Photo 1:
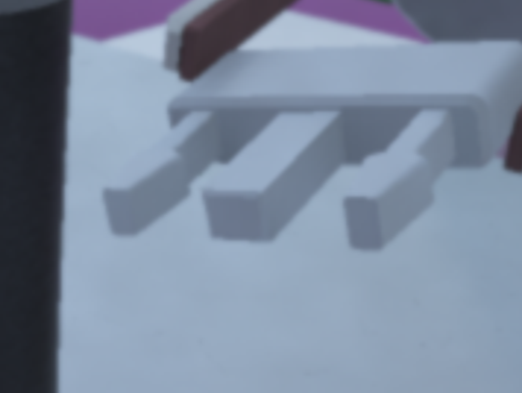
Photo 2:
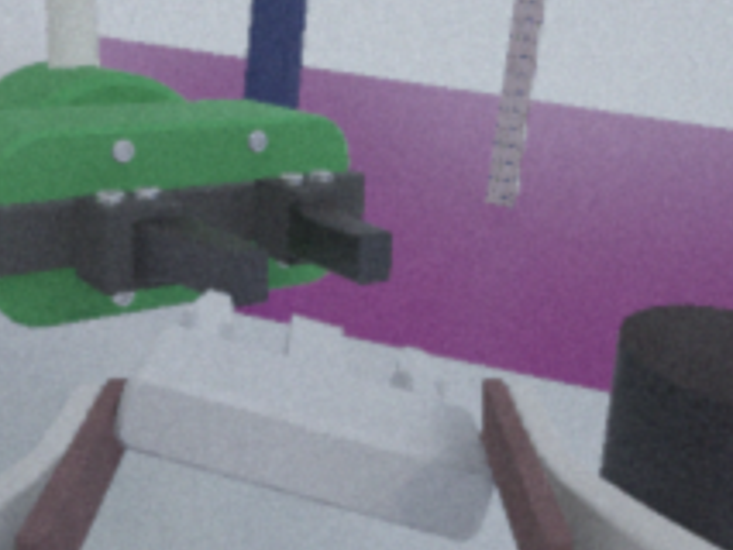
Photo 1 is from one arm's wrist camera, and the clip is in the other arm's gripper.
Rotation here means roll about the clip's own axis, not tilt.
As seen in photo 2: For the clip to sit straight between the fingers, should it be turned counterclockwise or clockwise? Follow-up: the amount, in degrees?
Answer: counterclockwise, 16°
